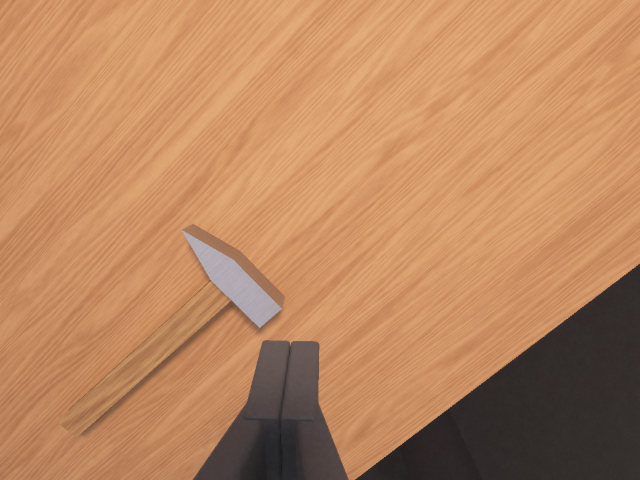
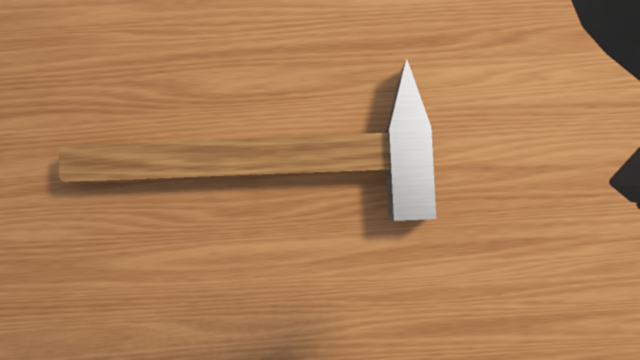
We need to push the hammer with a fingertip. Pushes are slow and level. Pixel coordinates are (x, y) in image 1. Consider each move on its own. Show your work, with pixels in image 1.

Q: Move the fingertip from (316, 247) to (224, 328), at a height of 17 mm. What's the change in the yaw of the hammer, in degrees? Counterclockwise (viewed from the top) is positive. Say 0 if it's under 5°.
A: Center of mass: (227, 288)
Looking along the push, its line passes 18 mm left of the center of mass.
Pushing on the left turns it clockwise.
Answer: -54

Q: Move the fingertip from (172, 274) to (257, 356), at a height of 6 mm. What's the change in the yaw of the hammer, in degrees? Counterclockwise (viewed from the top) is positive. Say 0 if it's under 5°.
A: Center of mass: (227, 288)
Looking along the push, its line passes 24 mm right of the center of mass.
Pushing on the right turns it counterclockwise.
Answer: 74

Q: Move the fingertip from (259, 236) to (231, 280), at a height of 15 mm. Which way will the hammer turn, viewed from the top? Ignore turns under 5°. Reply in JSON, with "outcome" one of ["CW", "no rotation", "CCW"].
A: Center of mass: (227, 288)
Looking along the push, its line passes 1 mm right of the center of mass.
That leaves almost no lever to turn it.
Answer: {"outcome": "no rotation"}

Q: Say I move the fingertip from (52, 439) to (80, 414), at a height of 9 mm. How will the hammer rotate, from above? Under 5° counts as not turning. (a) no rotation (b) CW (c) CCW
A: Center of mass: (227, 288)
Looking along the push, its line passes 4 mm left of the center of mass.
That leaves almost no lever to turn it.
Answer: a

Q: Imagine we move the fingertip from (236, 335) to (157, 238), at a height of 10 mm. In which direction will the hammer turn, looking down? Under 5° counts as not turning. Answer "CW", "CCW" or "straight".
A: Center of mass: (227, 288)
Looking along the push, its line passes 17 mm left of the center of mass.
Pushing on the left turns it clockwise.
Answer: CW
